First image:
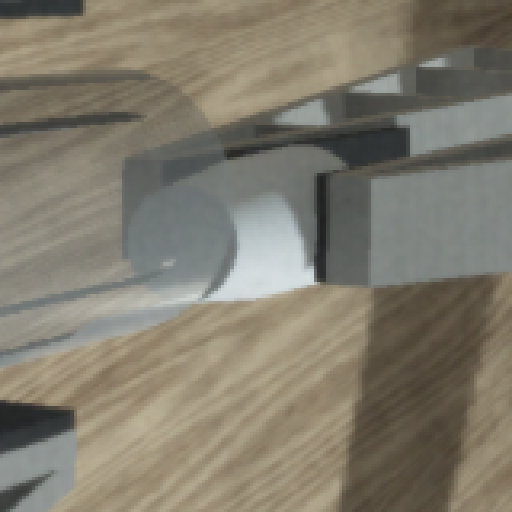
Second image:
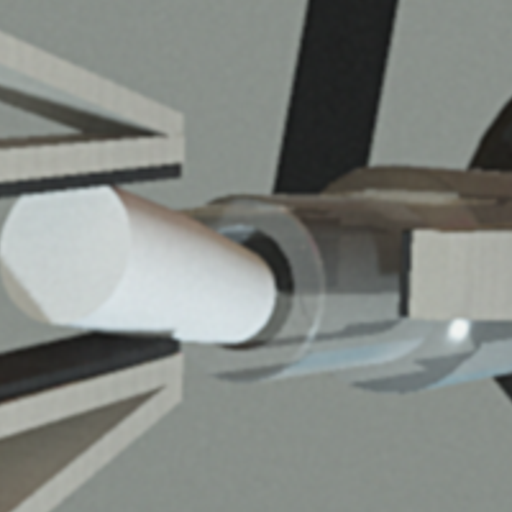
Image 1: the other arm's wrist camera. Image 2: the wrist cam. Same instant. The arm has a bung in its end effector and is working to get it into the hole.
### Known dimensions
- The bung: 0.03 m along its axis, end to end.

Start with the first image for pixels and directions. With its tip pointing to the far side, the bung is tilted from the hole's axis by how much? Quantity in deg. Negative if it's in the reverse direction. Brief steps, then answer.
Tip at (182, 243)
20 mm back along its center line: (266, 223)
If it were straight, that would be at (302, 217)
The difference has a component of 35.3 px to the far side
At about 10.87 px/mm, that's 35.3 / 10.87 = 3.2 mm
Its rear end leans asin(3.2 / 20) = 9° that way, so its tip points to the near side
Final answer: -9
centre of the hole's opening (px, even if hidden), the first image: (121, 198)
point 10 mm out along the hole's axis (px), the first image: (190, 186)
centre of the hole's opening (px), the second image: (238, 288)
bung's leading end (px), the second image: (232, 295)
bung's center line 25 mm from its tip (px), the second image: (94, 256)
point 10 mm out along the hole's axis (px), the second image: (186, 291)
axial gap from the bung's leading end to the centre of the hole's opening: 8.7 mm
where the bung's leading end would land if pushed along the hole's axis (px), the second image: (275, 292)
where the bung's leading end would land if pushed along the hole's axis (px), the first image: (121, 256)

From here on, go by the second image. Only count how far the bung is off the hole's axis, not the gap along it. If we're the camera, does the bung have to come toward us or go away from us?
away from us

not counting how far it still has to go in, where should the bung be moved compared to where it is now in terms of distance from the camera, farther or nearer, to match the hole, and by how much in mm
farther, 4.0 mm

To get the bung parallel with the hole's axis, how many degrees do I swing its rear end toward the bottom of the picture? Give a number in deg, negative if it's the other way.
9
